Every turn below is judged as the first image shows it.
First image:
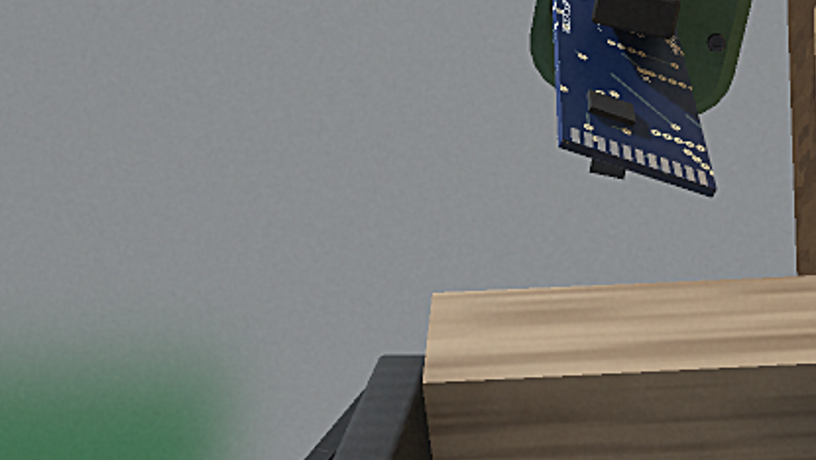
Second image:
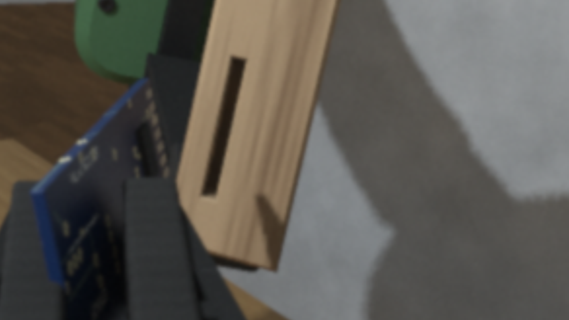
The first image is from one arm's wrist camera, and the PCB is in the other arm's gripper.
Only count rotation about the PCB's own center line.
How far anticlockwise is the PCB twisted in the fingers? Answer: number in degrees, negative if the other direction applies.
-11
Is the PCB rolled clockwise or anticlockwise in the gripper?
clockwise
